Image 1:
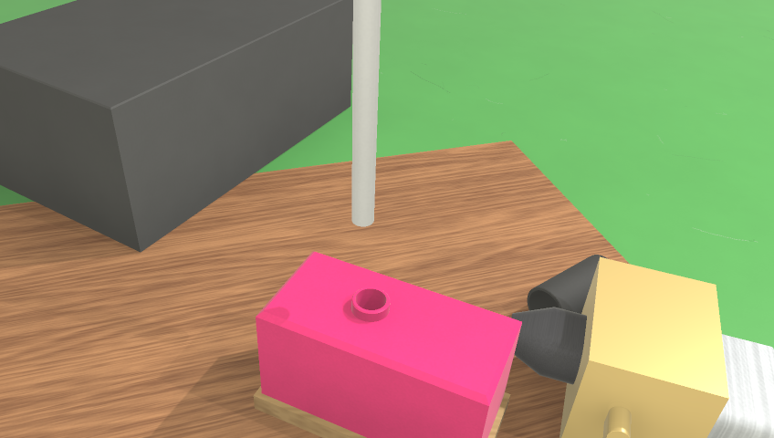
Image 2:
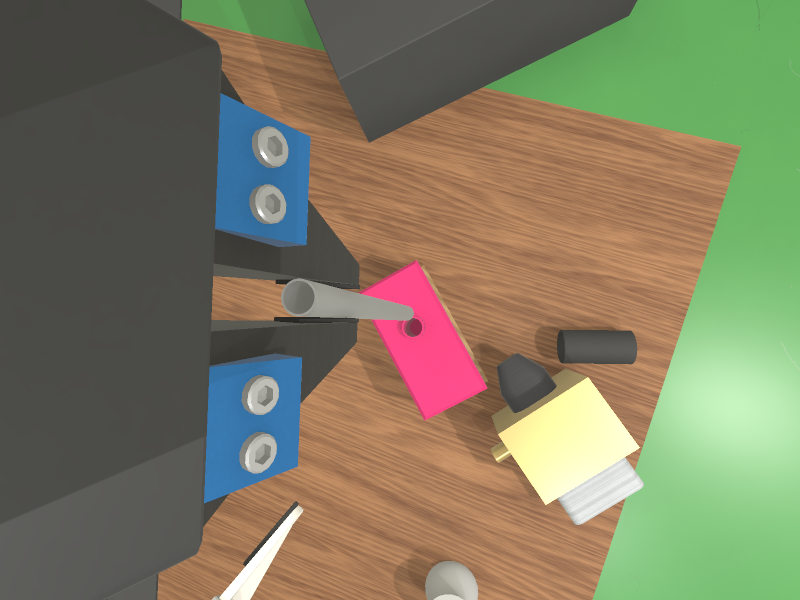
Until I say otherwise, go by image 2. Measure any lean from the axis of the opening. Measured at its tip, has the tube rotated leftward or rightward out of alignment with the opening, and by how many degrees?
Rightward, 2°
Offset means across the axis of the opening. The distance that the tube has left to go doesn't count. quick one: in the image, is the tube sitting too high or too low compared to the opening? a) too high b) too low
a
